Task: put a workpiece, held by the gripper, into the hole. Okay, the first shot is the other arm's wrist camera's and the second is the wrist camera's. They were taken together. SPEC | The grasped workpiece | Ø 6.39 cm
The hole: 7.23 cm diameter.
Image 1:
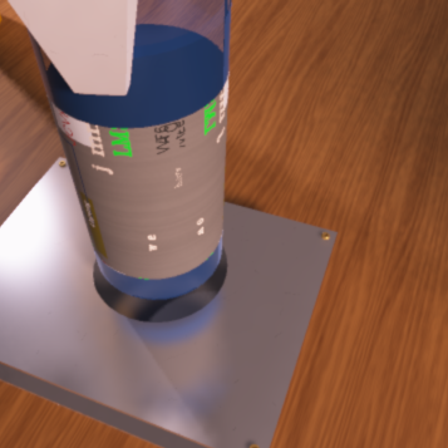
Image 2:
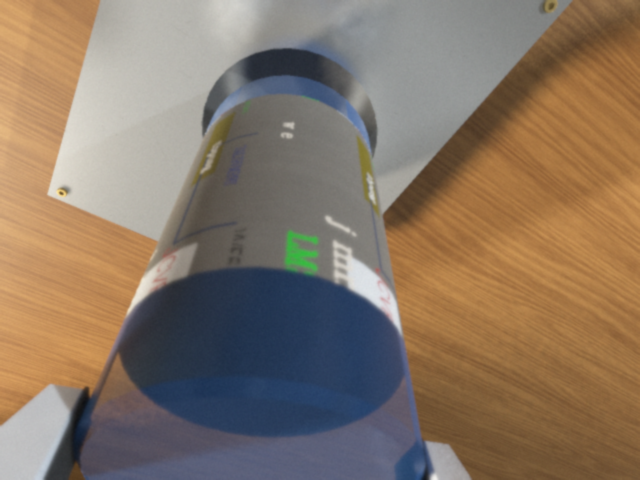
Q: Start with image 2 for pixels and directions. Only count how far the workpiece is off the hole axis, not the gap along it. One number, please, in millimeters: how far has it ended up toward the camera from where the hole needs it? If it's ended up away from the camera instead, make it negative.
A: -0.9 mm

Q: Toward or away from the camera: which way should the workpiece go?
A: Toward the camera

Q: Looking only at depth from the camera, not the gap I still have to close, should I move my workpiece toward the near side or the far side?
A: Toward the near side.
